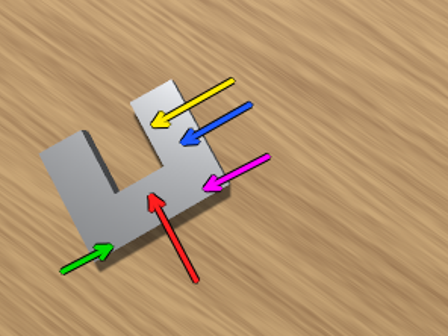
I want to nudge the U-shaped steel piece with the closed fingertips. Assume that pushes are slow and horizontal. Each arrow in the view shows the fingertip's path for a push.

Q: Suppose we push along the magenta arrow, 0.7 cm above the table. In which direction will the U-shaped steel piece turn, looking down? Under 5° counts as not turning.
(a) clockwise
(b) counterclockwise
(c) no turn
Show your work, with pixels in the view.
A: The push goes from (267, 156) to (206, 188).
In the view, it goes mostly left.
The center of mass is at (139, 174).
The push's line passes below the center of mass.
Pushing left, below the center of mass, turns it clockwise.
Answer: a
